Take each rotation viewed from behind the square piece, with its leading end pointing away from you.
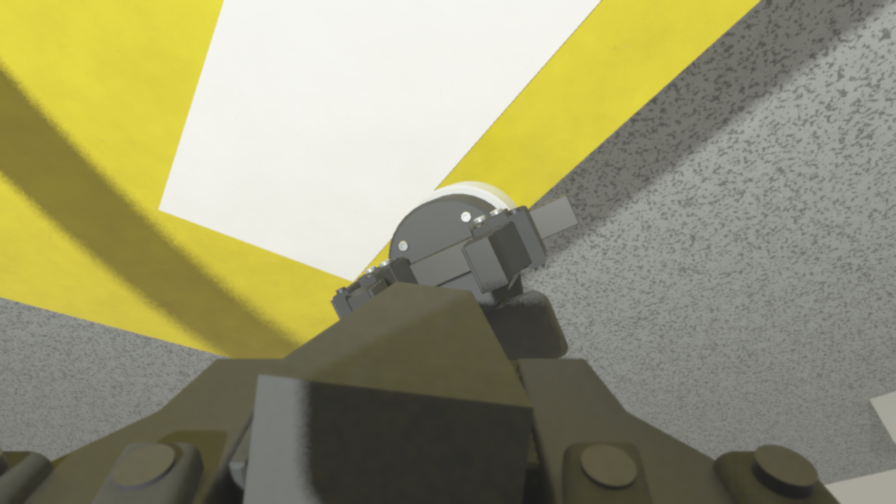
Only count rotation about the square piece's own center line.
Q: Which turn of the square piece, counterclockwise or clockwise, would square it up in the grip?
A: counterclockwise
